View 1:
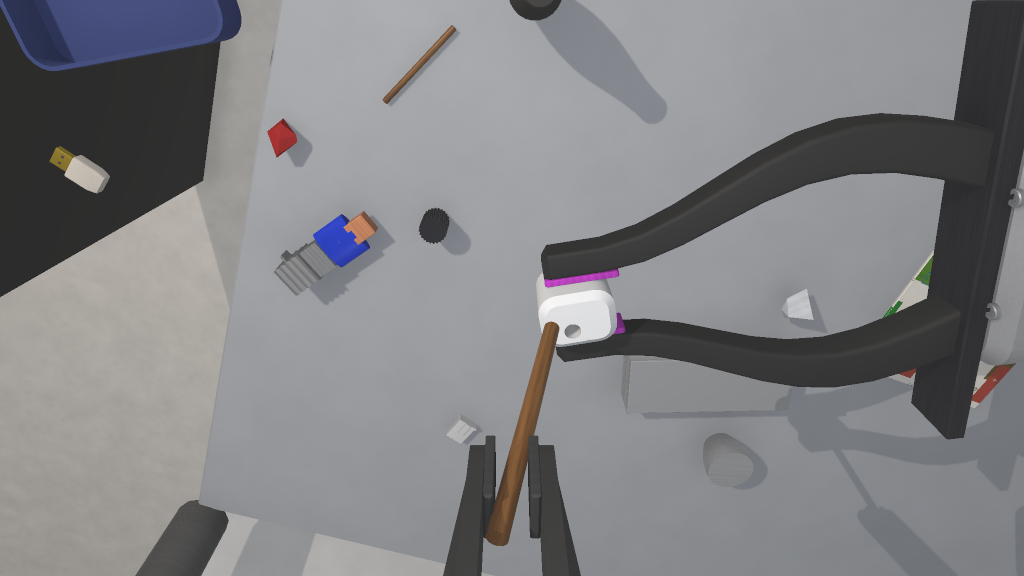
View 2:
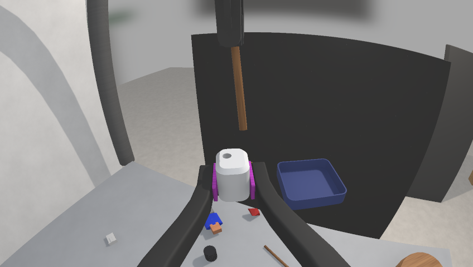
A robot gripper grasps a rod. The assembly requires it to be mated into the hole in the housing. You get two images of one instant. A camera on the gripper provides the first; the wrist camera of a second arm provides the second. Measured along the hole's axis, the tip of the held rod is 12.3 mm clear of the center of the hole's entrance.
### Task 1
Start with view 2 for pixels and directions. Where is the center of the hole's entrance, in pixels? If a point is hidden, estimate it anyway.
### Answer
(226, 155)
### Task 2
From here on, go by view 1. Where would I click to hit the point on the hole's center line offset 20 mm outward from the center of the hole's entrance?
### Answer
(580, 370)
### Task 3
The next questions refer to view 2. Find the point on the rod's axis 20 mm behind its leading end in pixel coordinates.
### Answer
(239, 91)
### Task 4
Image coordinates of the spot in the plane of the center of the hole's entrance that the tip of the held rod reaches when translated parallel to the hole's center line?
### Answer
(243, 149)
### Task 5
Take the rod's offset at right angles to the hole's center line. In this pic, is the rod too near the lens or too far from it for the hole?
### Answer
Too far
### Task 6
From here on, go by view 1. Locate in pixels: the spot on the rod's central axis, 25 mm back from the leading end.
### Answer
(535, 390)
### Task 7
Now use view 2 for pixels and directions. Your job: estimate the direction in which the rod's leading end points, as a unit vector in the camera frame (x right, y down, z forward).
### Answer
[0.10, 0.96, 0.27]
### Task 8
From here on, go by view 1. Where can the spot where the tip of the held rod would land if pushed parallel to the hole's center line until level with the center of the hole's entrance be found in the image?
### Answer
(549, 306)
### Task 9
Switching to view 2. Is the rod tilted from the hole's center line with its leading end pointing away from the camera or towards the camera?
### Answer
Towards
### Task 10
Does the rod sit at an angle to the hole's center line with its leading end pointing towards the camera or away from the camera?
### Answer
Towards
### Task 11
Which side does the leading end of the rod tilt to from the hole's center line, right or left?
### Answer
Right
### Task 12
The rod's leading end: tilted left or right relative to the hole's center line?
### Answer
Right
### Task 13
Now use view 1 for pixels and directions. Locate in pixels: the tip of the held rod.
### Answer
(551, 328)
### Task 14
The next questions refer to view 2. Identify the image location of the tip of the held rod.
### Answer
(243, 129)
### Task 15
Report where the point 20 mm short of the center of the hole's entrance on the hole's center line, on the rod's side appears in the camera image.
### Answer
(224, 121)
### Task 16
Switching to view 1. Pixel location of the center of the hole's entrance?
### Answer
(572, 331)
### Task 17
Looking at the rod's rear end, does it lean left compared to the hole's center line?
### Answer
Yes
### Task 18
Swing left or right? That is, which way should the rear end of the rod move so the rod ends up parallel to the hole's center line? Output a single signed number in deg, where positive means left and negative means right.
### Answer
-13
